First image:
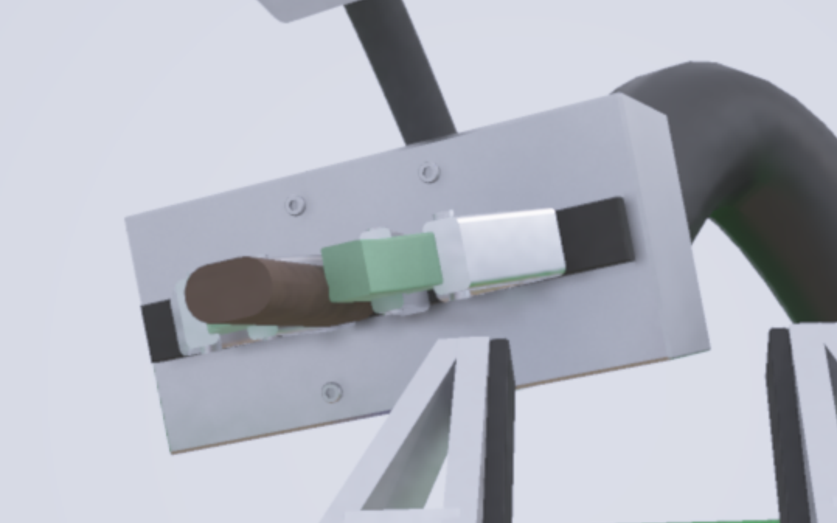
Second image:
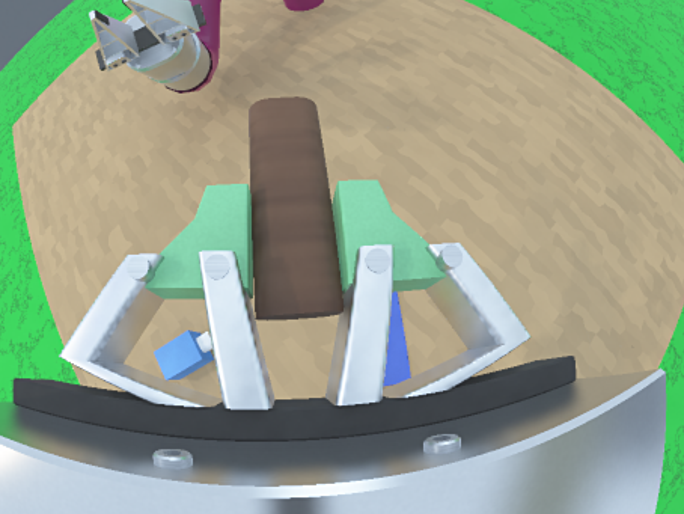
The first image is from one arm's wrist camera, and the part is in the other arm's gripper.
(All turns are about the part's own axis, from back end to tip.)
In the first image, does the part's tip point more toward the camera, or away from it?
toward
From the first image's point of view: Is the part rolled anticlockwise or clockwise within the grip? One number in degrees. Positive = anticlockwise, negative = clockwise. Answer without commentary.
0.0
